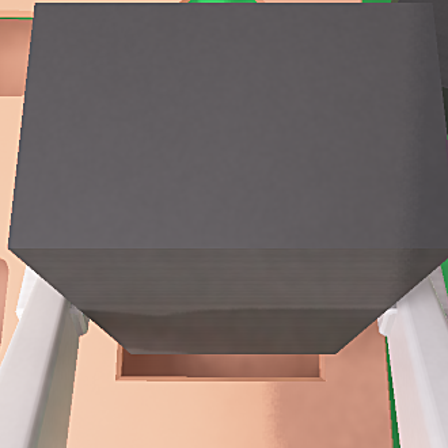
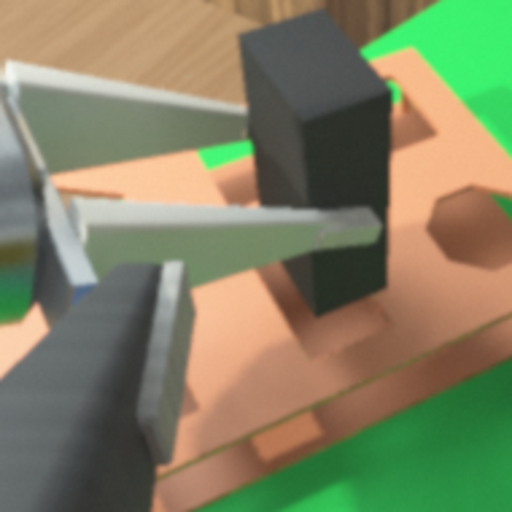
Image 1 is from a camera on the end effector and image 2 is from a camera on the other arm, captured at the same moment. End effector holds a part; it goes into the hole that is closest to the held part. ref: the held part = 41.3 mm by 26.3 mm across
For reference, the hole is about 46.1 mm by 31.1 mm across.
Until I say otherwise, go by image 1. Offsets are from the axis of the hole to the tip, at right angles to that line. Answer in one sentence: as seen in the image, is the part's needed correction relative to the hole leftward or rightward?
Its needed correction is leftward.
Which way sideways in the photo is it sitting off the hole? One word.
right
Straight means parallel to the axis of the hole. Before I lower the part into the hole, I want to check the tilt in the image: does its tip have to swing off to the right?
No
